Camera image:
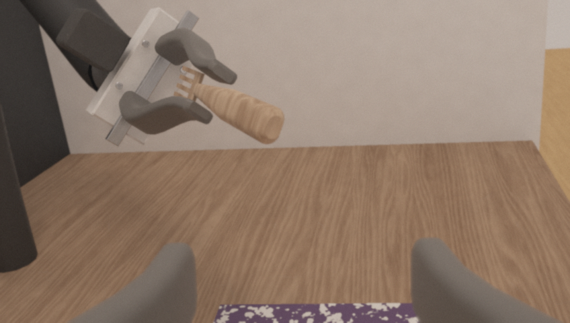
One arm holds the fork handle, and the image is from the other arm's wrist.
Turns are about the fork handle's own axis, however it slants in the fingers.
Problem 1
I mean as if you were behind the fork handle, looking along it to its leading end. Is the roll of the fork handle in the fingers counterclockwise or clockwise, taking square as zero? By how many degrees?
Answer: 15° clockwise
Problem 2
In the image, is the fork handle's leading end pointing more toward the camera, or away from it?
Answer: toward
